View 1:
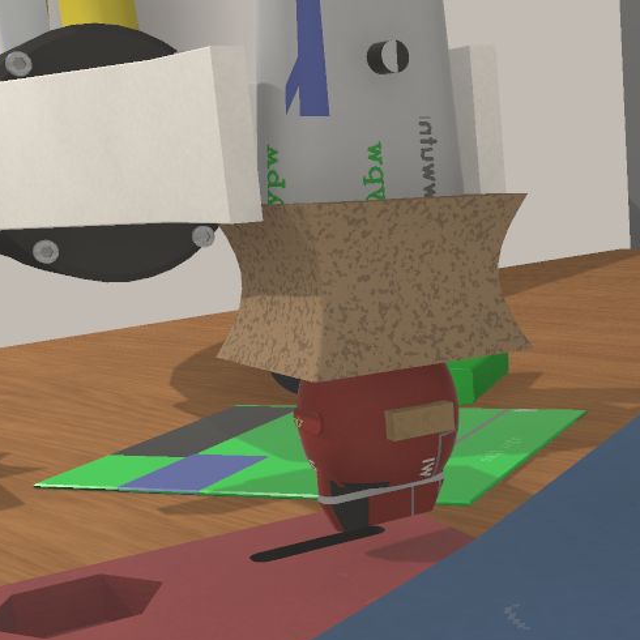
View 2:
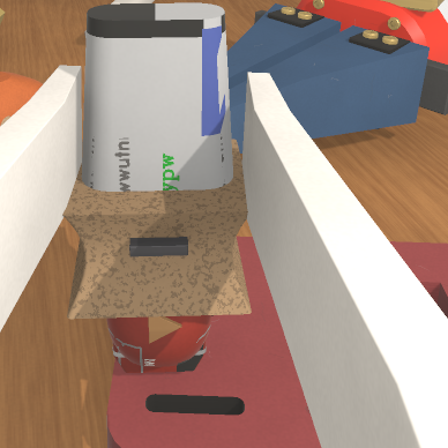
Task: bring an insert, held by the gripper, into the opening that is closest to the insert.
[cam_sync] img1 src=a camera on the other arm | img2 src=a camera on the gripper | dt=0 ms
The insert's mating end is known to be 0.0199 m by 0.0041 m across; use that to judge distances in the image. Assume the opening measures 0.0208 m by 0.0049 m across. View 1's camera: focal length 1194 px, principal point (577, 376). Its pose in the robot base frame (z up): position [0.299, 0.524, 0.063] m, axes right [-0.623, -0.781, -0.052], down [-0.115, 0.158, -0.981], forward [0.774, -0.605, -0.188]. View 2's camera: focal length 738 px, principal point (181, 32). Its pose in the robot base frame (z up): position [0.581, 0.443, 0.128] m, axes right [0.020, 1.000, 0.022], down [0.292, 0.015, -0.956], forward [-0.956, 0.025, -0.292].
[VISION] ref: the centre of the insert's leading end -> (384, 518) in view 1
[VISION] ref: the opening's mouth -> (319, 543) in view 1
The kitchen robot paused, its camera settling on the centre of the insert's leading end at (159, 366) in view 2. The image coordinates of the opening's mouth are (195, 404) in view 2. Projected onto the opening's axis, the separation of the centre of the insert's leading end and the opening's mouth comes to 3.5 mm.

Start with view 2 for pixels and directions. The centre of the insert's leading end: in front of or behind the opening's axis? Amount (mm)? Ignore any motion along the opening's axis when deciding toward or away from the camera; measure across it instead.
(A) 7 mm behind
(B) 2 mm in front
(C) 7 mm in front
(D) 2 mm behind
A
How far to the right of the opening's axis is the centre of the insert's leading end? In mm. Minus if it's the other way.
-8
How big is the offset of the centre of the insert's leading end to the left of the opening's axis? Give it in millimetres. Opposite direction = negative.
8
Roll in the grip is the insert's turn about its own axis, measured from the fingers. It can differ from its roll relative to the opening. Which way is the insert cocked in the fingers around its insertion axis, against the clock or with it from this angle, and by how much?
Against the clock, 3.8°
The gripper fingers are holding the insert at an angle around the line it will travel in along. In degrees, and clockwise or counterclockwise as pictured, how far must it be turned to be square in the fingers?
3.8 degrees, clockwise
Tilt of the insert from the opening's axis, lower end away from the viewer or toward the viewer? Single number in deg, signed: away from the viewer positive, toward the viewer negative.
-0.2
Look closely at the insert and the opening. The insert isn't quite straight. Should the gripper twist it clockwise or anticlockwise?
clockwise
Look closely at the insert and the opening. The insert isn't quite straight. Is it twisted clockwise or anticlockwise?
anticlockwise
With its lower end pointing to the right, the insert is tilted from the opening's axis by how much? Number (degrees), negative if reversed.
1.3
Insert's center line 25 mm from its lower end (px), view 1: (374, 350)
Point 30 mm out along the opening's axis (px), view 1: (299, 343)
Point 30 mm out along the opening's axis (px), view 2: (199, 281)
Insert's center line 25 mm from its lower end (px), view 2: (158, 266)
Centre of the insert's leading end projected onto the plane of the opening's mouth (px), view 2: (159, 379)
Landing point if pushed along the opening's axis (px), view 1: (386, 541)
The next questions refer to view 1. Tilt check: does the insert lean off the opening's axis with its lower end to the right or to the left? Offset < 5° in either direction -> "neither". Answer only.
neither
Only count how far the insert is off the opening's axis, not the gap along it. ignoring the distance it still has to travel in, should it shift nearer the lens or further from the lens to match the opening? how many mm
further from the lens, 3 mm
